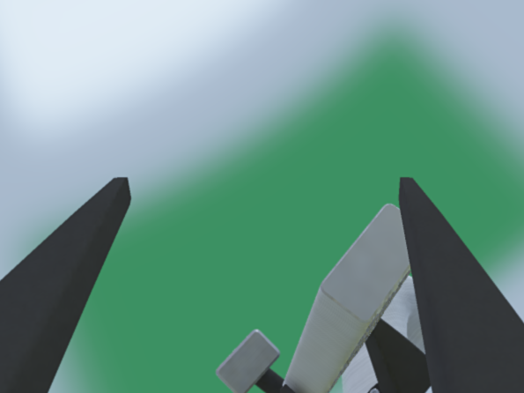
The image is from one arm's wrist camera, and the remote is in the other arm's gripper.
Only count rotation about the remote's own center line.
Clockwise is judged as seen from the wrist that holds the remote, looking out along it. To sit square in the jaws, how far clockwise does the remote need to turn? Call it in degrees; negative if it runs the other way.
-5
